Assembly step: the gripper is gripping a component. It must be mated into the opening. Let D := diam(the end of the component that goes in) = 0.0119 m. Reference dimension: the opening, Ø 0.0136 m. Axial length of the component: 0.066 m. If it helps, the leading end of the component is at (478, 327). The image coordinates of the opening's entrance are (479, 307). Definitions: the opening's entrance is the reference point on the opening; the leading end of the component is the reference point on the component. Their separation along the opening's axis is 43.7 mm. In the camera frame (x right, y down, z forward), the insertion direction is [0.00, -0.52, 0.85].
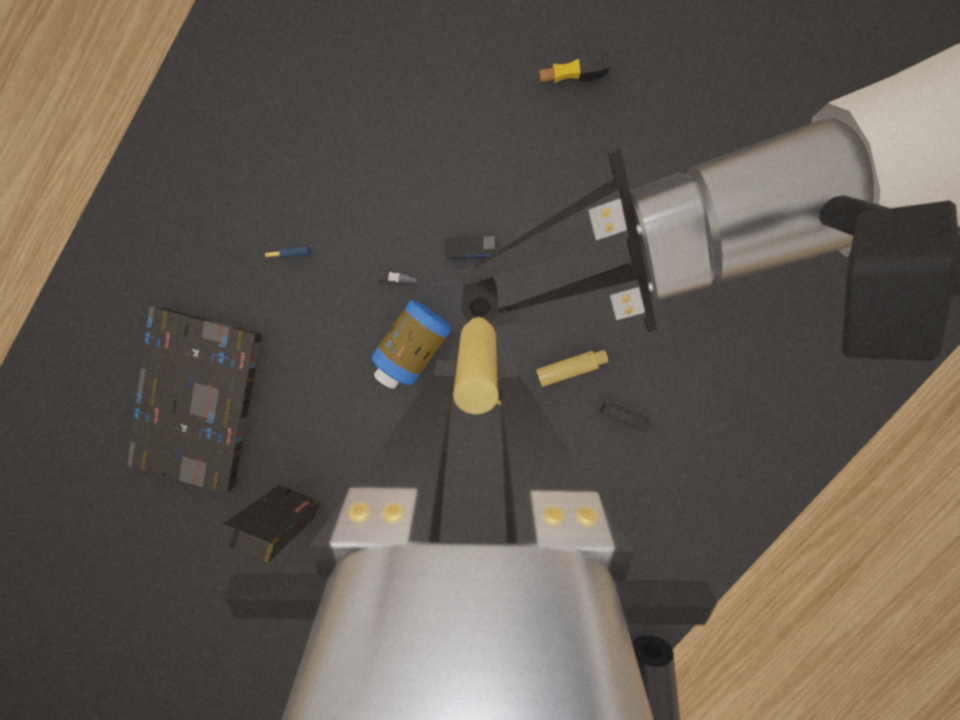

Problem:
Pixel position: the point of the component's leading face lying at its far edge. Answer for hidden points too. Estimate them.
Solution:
(478, 337)

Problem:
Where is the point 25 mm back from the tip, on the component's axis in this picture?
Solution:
(477, 348)

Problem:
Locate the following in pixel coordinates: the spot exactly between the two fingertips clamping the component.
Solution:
(476, 367)

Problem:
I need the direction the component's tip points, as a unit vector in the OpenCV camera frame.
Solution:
[0.01, -0.50, 0.87]

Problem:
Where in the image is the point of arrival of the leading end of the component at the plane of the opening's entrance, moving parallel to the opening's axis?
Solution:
(479, 297)

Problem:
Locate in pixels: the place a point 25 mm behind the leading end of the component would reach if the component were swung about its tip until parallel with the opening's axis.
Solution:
(478, 350)

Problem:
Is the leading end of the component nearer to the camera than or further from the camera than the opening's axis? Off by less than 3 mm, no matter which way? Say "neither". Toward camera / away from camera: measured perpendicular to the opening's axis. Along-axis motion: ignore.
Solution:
nearer

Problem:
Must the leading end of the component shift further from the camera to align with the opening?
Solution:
yes

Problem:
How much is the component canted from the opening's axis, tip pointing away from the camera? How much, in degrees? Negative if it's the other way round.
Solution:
1.4
